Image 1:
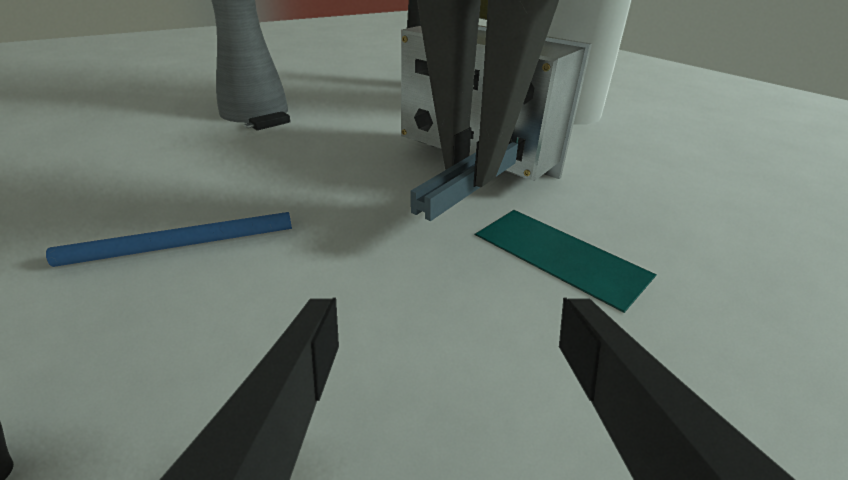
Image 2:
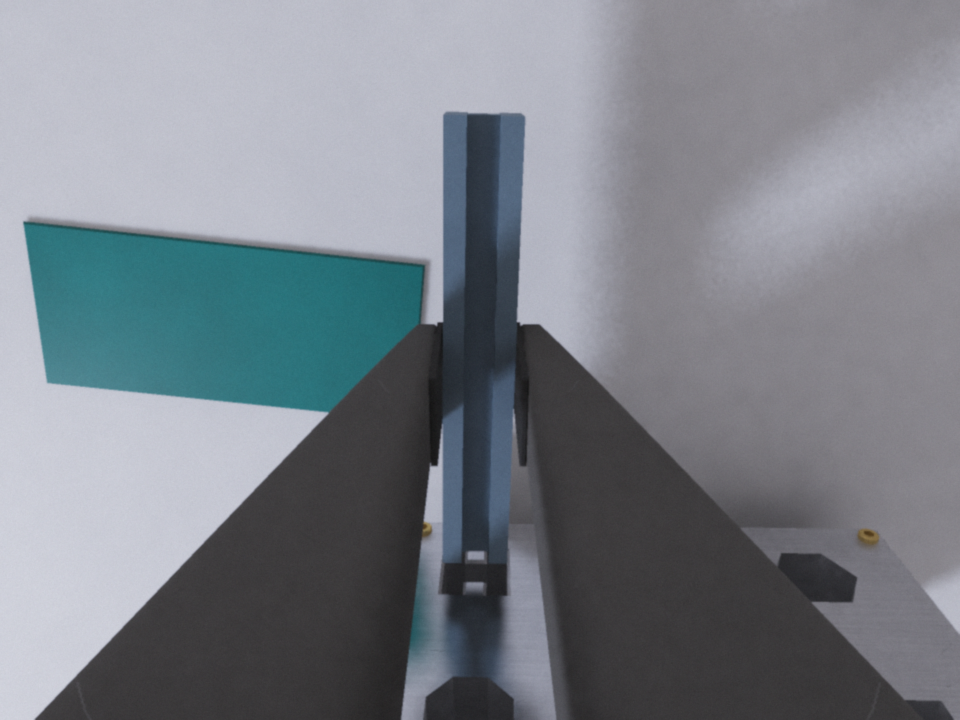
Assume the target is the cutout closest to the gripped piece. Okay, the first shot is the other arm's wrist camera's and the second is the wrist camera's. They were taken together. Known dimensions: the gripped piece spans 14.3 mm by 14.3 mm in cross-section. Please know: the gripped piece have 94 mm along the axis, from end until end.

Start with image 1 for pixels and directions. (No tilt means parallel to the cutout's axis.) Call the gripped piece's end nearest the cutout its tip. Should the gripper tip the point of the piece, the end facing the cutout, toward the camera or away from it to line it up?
Away from it
